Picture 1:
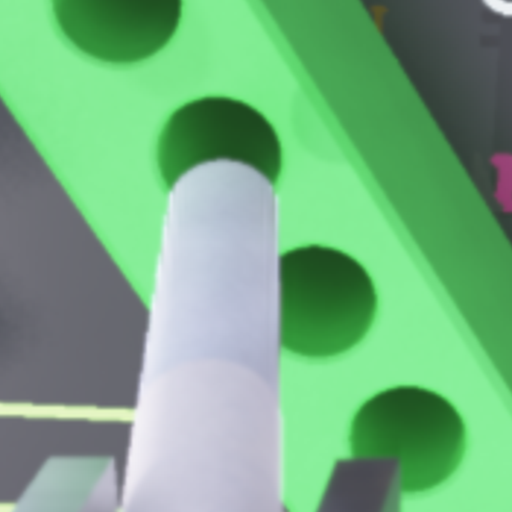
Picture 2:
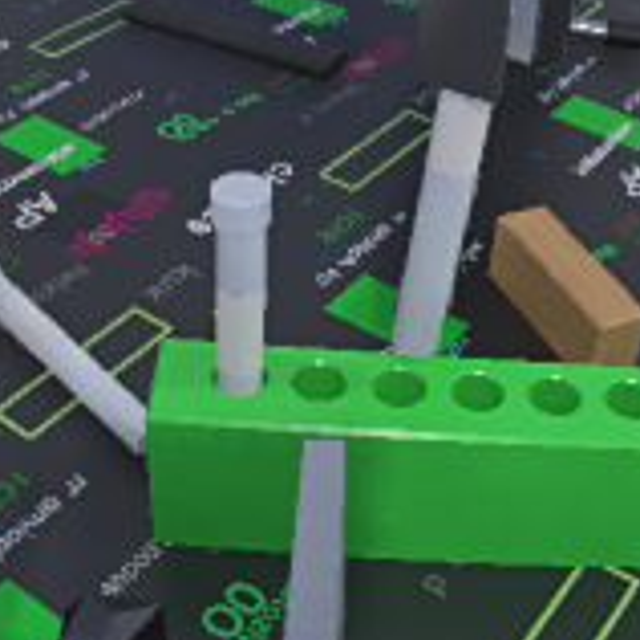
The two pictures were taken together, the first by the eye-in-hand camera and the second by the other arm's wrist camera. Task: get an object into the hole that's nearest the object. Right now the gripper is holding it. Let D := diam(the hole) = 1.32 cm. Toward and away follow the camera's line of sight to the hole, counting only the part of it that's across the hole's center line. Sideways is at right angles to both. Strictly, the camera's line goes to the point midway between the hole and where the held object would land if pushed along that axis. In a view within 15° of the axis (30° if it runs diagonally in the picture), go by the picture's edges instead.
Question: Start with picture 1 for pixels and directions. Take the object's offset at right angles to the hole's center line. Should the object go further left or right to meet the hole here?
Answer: left
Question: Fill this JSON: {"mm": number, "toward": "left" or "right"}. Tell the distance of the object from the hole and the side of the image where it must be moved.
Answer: {"mm": 2.8, "toward": "left"}
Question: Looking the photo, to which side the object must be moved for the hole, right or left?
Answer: Left
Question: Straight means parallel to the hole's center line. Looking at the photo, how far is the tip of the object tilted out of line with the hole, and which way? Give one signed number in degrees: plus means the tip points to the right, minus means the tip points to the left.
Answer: -7°
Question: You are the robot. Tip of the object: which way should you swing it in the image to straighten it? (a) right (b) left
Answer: a
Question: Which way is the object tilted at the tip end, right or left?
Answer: Left
